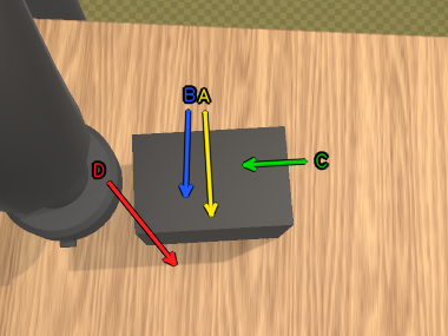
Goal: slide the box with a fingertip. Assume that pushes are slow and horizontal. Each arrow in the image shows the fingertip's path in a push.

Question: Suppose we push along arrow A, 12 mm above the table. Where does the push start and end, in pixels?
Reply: From [205, 112] to [211, 214]

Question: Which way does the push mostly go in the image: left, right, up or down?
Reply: down

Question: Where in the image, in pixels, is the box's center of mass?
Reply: [210, 190]

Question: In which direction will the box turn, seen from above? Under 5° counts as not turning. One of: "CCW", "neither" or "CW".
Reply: neither
